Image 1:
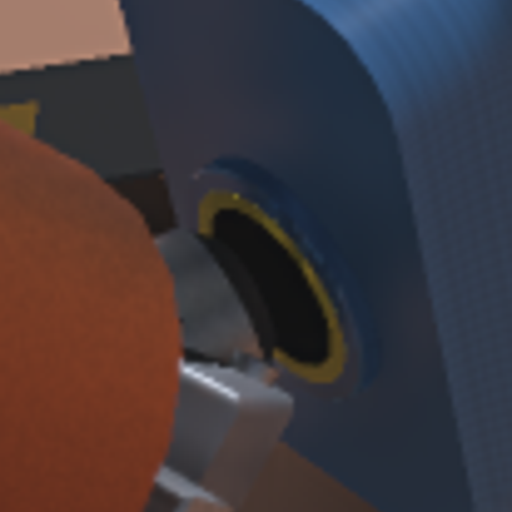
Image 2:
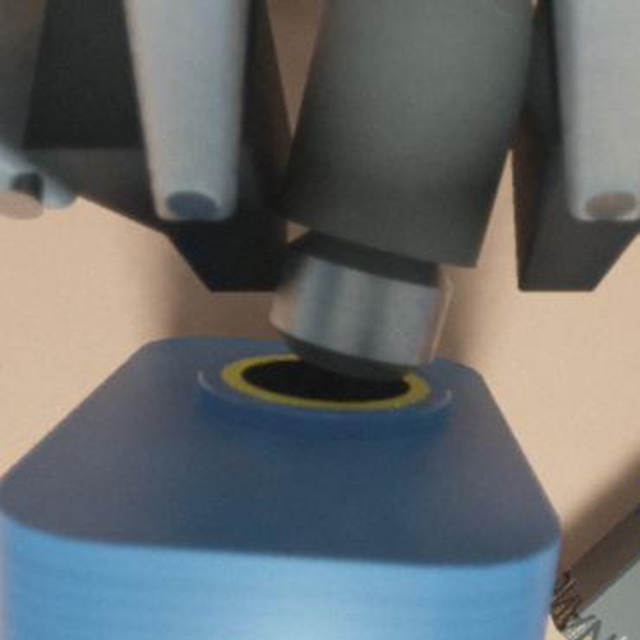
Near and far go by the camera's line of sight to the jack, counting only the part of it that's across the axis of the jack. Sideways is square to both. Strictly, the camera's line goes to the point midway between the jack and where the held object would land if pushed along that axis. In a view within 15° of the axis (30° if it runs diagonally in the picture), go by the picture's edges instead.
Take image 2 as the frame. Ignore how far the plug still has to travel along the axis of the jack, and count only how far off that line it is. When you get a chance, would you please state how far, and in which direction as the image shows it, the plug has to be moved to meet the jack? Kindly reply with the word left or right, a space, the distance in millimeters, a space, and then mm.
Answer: left 2.0 mm
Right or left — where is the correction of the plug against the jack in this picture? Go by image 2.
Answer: Left
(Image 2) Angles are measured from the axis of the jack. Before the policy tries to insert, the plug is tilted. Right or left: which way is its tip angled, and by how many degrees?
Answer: Left, 9 degrees
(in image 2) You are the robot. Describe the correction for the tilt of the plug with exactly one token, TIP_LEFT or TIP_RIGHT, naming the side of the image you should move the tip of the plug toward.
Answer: TIP_RIGHT
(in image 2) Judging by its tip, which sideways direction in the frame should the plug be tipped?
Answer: Right
